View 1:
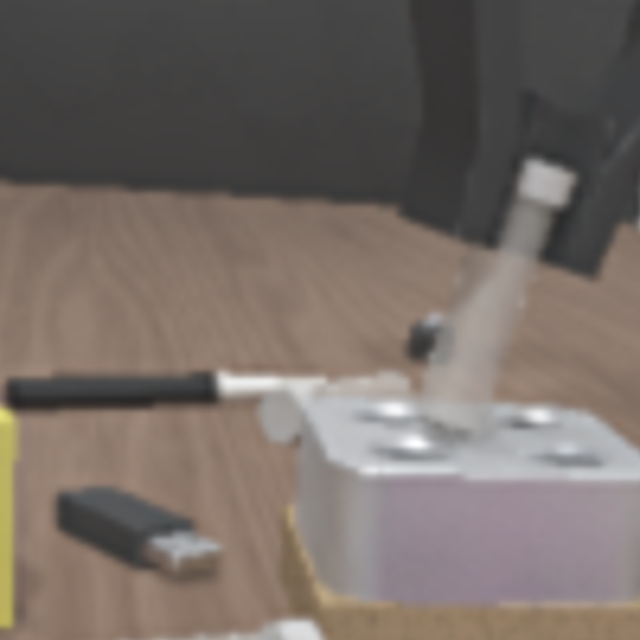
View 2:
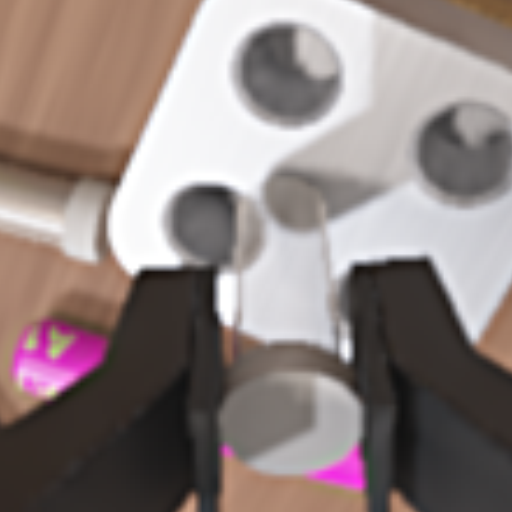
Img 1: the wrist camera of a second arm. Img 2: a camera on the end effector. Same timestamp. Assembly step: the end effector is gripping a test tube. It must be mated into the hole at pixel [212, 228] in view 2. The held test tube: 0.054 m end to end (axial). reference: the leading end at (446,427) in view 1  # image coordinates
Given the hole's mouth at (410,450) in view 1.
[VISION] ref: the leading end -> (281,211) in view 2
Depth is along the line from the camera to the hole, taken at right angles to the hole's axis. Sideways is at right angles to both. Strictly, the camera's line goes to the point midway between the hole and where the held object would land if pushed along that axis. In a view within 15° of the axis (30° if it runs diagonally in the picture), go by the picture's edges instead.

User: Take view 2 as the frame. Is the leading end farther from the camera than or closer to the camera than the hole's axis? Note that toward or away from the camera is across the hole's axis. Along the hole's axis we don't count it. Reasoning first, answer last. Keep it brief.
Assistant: View 2: leading end at (281,211), hole at (212,228)
View 1: leading end at (446,427), hole at (410,450)
Let g be the gap along the axis, d the offset away from view 2's camera, and s the offset to the right in view 2
s ≈ 8.1 mm
In view 2 it looks -8.1 mm out along the axis: 0.49 g + 0.87 d - 0.04 s = -8.1
In view 1 it looks 5.0 mm out along the axis: 0.97 g - 0.23 d + 0.03 s = 5.0
Solving: g = 2.5 mm, d = -10.3 mm
Answer: closer
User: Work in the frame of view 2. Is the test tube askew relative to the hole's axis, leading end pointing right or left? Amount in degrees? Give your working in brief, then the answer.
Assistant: Leading end at (281,211)
50 mm back along its center line: (289,406)
If it were straight, that would be at (193,375)
The difference has a component of 98.7 px right
At about 8.57 px/mm, that's 98.7 / 8.57 = 11.5 mm
Its rear end leans asin(11.5 / 50) = 13° that way, so its leading end points left
Answer: left, 13°
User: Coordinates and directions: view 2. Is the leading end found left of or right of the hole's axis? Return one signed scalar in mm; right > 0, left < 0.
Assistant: 8.1
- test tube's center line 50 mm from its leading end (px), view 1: (527,180)
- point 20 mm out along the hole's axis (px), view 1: (419,344)
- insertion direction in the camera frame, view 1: [-0.11, 0.98, 0.18]
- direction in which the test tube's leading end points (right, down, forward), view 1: [-0.32, 0.94, 0.07]
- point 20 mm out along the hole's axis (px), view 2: (177,282)
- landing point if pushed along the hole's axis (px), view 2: (284,205)
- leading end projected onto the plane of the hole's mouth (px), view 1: (445,439)
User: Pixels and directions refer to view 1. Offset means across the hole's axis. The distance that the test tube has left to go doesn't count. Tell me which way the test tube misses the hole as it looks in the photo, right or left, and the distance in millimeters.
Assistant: Right, 6.5 millimeters
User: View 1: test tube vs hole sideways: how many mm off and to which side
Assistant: 6.5 mm, right
